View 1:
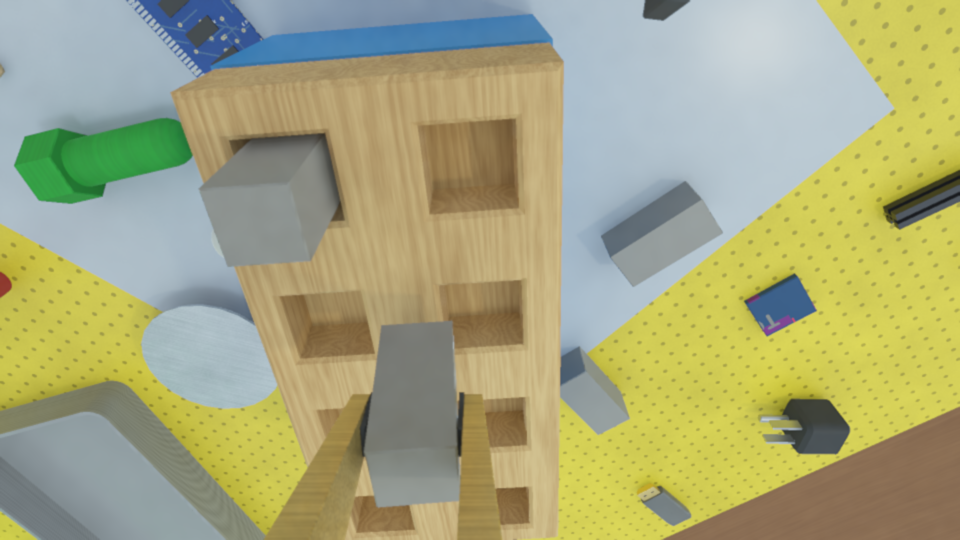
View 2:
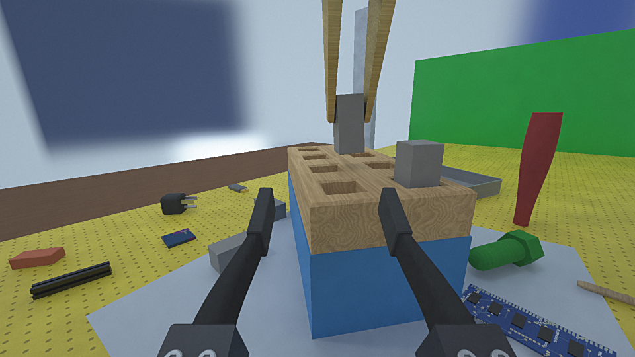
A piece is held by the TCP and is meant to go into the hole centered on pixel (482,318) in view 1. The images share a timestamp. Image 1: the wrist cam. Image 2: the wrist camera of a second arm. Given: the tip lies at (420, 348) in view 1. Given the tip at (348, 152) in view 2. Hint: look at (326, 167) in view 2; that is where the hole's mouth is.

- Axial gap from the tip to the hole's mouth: 13.4 mm
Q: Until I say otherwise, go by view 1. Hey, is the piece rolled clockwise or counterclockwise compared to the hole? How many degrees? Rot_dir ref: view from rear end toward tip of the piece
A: Clockwise, 2°
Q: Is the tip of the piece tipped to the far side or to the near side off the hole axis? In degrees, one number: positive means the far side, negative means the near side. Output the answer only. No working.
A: -1
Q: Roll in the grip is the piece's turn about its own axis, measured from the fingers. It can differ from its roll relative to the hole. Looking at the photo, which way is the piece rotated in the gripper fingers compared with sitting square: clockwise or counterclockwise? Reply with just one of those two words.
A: counterclockwise
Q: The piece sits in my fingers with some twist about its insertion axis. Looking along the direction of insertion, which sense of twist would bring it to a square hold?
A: Clockwise
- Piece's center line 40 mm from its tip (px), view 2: (347, 106)
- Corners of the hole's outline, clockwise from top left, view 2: (308, 165), (337, 163), (345, 170), (313, 172)
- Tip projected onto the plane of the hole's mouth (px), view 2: (348, 166)
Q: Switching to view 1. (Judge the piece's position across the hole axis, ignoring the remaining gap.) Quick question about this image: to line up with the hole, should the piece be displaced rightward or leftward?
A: It should be displaced rightward.
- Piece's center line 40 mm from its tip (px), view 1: (416, 448)
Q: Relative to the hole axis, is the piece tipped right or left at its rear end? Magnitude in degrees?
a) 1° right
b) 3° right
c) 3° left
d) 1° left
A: b
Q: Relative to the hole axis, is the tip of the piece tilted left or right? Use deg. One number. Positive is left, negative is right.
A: 3
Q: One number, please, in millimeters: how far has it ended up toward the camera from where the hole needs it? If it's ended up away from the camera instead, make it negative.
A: -3.3 mm
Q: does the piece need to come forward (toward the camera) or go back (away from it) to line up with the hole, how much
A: forward, 3.3 mm
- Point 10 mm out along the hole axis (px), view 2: (326, 157)
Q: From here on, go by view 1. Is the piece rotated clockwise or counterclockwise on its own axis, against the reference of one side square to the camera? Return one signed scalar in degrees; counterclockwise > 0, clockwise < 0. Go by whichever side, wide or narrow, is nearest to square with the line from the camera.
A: 7
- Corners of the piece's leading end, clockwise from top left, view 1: (383, 325), (450, 321), (454, 370), (391, 374)
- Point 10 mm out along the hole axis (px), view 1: (483, 336)
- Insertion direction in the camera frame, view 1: [-0.01, -0.53, 0.85]
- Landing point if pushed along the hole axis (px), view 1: (423, 323)
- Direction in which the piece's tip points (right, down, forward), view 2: [0.07, 0.96, 0.26]
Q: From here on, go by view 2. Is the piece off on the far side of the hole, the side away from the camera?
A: Yes
